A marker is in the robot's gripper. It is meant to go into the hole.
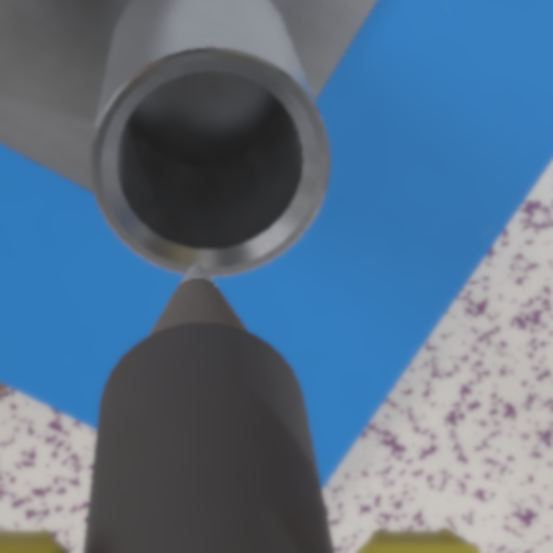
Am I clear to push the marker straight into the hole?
Yes. It's lined up and straight, so slide it straight in.
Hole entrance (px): (210, 167)
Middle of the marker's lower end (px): (196, 272)
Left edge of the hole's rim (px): (116, 174)
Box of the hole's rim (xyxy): [116, 75, 304, 254]
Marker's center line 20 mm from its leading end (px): (200, 364)
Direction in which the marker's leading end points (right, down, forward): [0.00, -0.37, 0.93]
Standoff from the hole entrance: 39 mm
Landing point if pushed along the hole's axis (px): (190, 153)
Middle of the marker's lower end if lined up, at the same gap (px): (221, 289)
